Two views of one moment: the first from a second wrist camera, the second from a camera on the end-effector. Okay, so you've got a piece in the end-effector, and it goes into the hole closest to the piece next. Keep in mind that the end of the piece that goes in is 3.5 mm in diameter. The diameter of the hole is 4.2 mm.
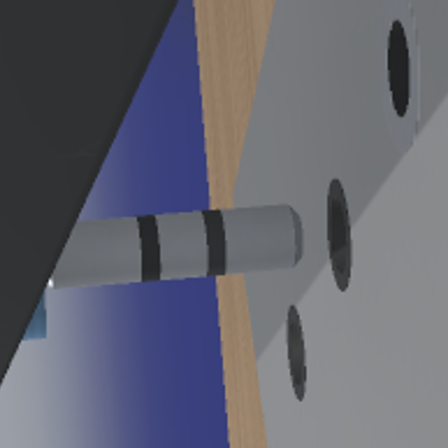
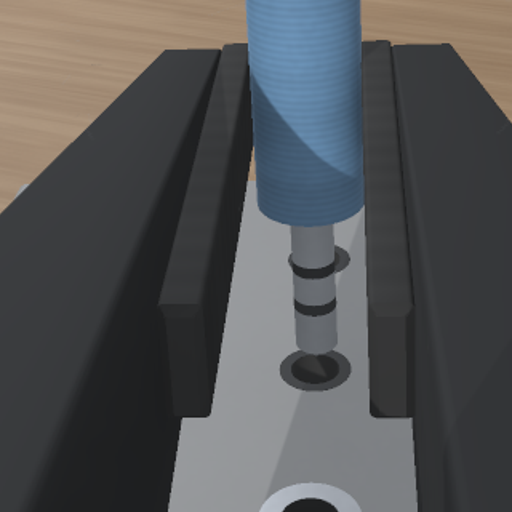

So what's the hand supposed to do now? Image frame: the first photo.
It's lined up and straight, so guide it straight in.
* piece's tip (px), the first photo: (298, 235)
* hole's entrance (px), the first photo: (339, 234)
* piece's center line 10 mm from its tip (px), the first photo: (113, 251)
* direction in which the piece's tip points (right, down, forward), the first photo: [1.00, -0.08, 0.05]
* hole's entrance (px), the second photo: (315, 369)
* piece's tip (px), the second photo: (316, 347)
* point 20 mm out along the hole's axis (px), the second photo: (306, 157)
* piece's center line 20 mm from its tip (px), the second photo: (308, 132)
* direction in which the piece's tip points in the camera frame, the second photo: [0.05, 0.93, 0.37]
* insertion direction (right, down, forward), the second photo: [0.05, 0.93, 0.37]
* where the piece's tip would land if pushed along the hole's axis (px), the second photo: (317, 368)
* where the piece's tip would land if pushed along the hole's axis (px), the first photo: (338, 232)
